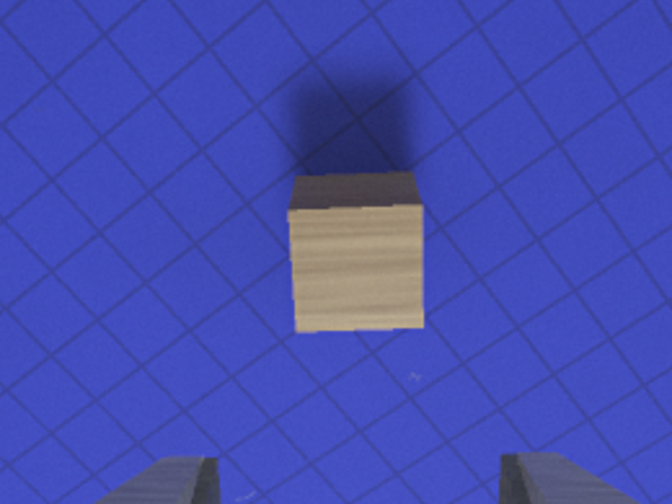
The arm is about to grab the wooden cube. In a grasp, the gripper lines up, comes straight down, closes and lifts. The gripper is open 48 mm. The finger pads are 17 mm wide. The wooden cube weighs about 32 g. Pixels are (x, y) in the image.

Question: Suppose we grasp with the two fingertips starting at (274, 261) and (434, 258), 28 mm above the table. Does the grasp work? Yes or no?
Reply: Yes
